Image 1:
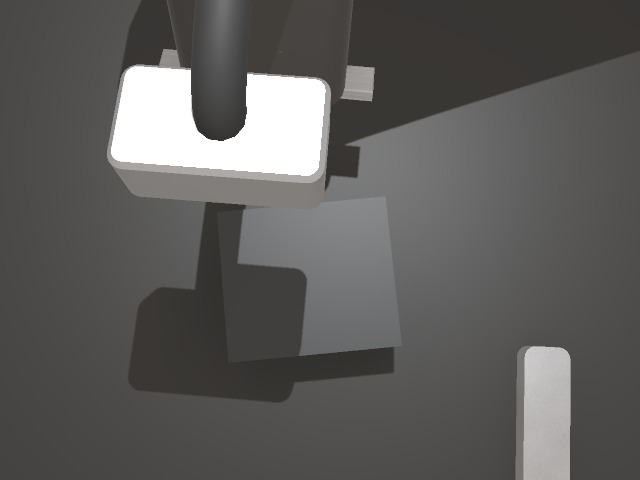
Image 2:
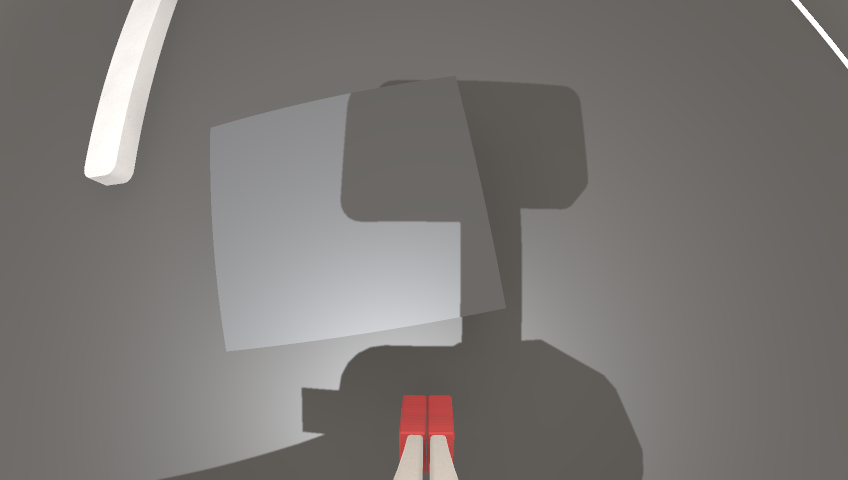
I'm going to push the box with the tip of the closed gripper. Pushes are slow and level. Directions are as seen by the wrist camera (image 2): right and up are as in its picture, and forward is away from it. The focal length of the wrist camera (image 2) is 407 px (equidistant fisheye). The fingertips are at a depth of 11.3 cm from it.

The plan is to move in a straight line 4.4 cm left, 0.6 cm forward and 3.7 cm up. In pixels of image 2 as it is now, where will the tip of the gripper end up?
(284, 289)

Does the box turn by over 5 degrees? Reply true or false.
true
